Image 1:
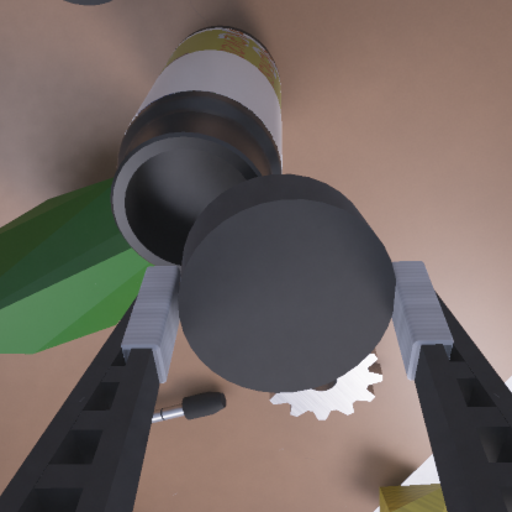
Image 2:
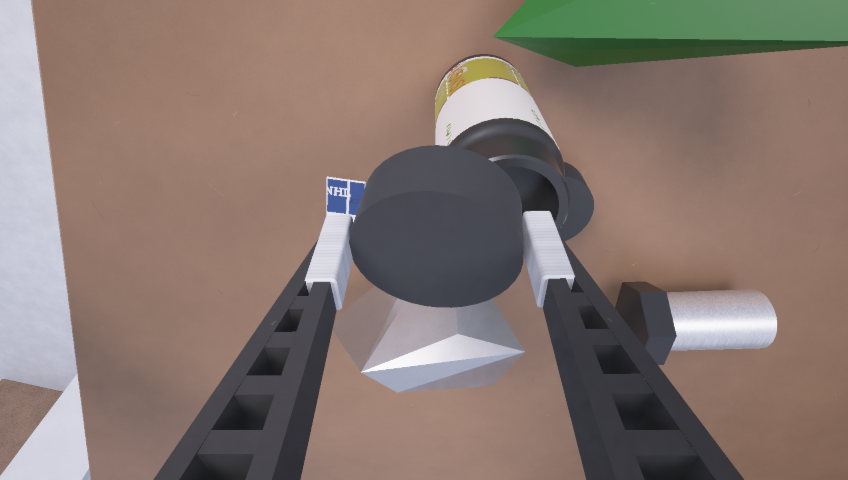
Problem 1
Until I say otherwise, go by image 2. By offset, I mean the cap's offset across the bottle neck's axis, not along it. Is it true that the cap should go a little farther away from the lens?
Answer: Yes

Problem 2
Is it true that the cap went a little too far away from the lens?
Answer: No

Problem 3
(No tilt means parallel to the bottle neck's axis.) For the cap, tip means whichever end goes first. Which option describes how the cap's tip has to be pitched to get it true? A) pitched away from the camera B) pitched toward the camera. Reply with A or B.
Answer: A

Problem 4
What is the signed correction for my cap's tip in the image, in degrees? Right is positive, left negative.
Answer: -7.9°

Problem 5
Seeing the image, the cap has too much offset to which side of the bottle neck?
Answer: The left
